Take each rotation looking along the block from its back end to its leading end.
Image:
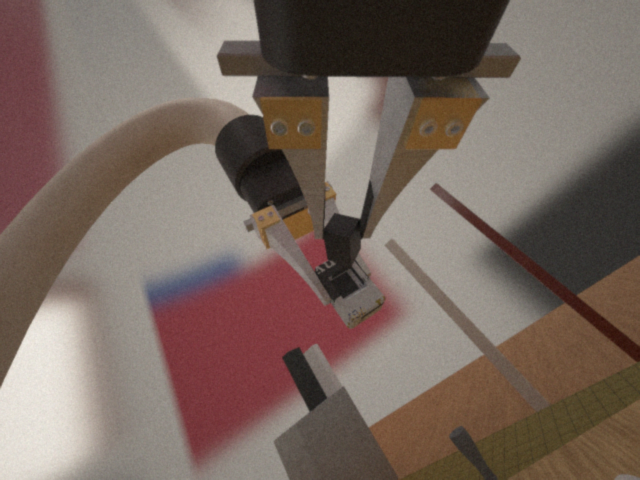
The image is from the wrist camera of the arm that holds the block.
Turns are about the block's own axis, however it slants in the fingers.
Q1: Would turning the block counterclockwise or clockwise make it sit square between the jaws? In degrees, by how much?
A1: 28° counterclockwise

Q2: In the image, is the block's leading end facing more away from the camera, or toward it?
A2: away
